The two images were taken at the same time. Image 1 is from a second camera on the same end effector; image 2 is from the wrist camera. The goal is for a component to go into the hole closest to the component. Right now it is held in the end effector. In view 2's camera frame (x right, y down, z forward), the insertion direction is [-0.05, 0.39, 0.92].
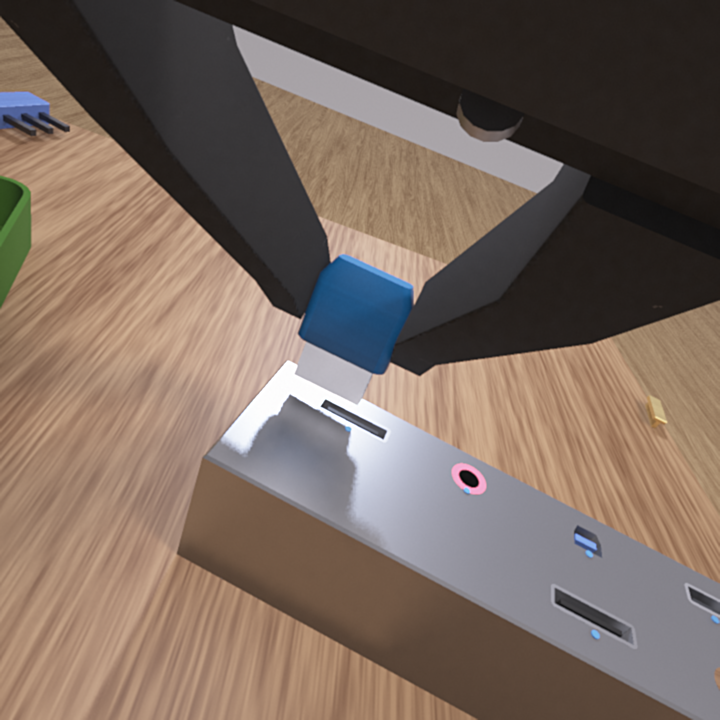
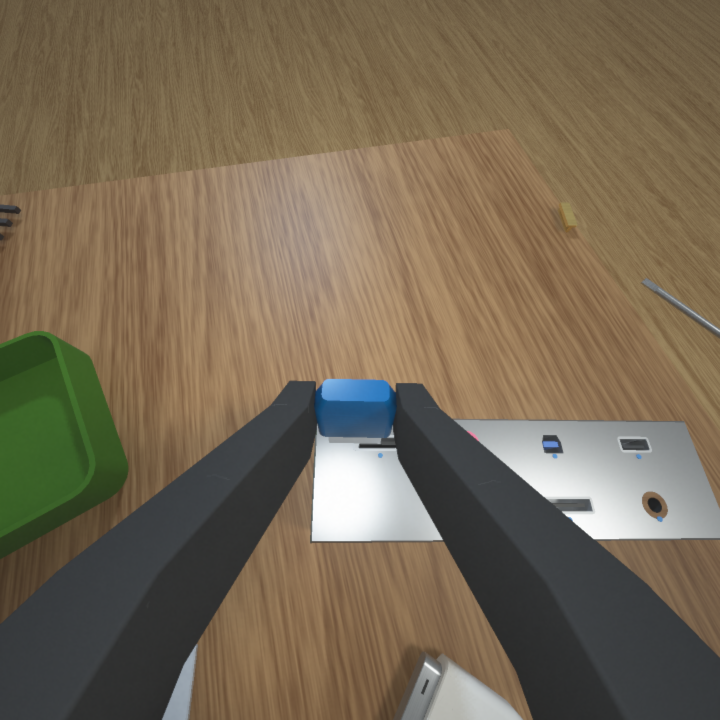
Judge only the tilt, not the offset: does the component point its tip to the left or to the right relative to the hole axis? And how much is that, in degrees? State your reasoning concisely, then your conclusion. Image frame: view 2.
Tip at [354, 438]
30 mm back along its center line: [355, 401]
If it were straight, that would be at [359, 422]
The difference has a component of 3.4 px to the left
At about 3.05 px/mm, that's 3.4 / 3.05 = 1.1 mm
Its back end leans asin(1.1 / 30) = 2° that way, so its tip points to the right
Final answer: right, 2°
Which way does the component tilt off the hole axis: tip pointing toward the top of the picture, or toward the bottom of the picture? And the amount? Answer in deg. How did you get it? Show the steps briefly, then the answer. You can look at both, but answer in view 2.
Tip at [354, 438]
30 mm back along its center line: [355, 401]
If it were straight, that would be at [359, 422]
The difference has a component of 22.3 px toward the top of the picture
At about 3.01 px/mm, that's 22.3 / 3.01 = 7.4 mm
Its back end leans asin(7.4 / 30) = 14° that way, so its tip points toward the bottom of the picture
Final answer: down, 14°
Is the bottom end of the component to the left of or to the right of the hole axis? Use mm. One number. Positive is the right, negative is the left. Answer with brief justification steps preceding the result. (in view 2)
Tip at [354, 438], hole at [379, 442]
Gap along the axis ≈ 5.0 mm
Pushed straight in, it lands at [354, 440]
Its miss has a component of 25.7 px to the left
Scale that way ≈ 2.36 px/mm
Offset = 25.7 / 2.36 = 10.9 mm
Final answer: -10.9
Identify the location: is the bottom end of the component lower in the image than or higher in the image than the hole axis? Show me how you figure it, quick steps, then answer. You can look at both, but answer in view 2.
Tip at [354, 438], hole at [379, 442]
Gap along the axis ≈ 5.0 mm
Pushed straight in, it lands at [354, 440]
Its miss has a component of 2.3 px toward the top of the picture
Scale that way ≈ 2.42 px/mm
Offset = 2.3 / 2.42 = 1.0 mm
Final answer: higher
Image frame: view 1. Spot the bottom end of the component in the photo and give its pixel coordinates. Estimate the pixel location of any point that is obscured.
[327, 388]
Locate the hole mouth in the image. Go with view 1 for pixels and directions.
[353, 418]
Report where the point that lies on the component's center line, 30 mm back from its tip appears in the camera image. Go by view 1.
[366, 294]
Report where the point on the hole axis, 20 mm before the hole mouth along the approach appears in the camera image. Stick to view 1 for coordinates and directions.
[378, 368]
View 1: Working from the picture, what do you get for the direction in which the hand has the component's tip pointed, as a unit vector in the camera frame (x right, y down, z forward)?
[-0.38, 0.86, 0.34]
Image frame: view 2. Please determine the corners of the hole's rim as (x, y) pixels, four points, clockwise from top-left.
[355, 437], [404, 437], [404, 448], [355, 448]
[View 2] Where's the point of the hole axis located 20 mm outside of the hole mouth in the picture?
[386, 434]
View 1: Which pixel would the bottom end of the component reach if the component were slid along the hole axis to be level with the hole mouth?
[322, 400]
